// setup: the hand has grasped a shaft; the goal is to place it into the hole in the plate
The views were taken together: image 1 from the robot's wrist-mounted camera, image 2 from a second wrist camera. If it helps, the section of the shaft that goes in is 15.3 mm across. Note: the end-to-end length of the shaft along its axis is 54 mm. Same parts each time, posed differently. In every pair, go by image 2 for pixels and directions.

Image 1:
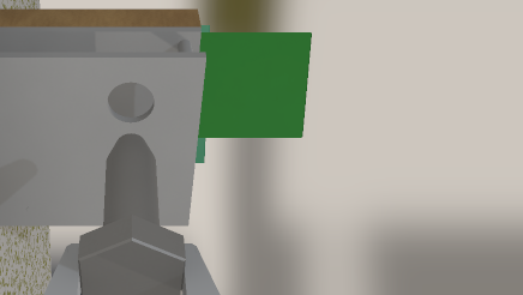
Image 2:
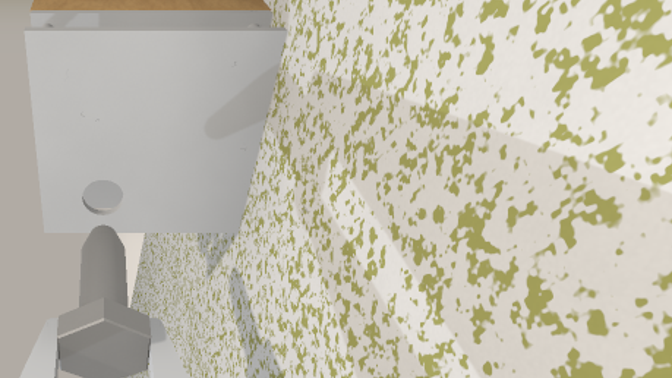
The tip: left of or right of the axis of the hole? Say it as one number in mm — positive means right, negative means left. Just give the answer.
0.0
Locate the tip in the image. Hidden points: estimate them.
(103, 235)

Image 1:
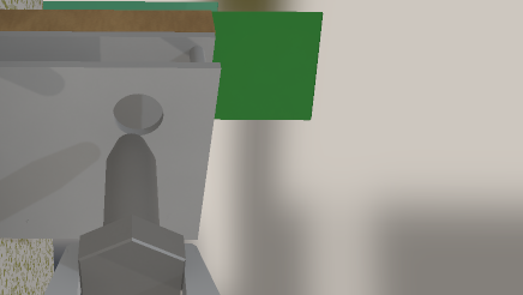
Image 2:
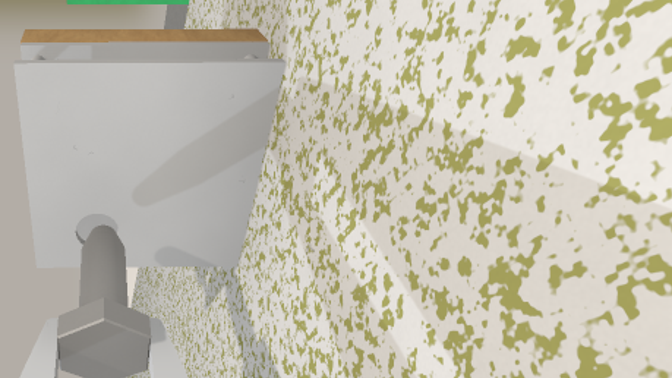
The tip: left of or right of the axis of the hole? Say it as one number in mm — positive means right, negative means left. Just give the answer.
2.2
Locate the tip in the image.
(103, 235)

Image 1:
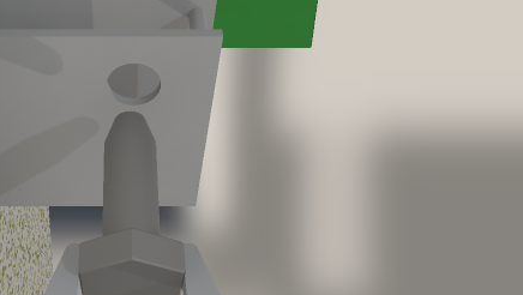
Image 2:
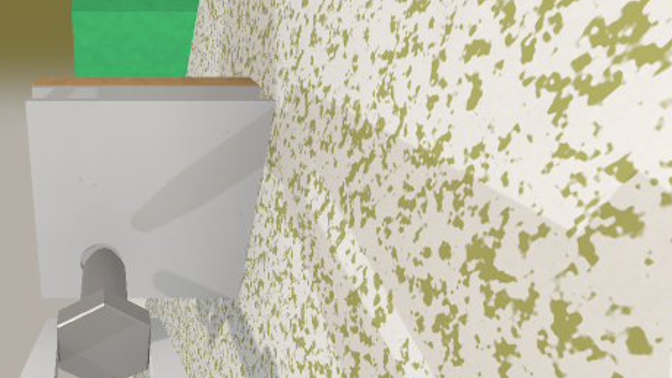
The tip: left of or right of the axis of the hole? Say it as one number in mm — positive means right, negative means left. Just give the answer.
1.2
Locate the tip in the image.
(104, 259)
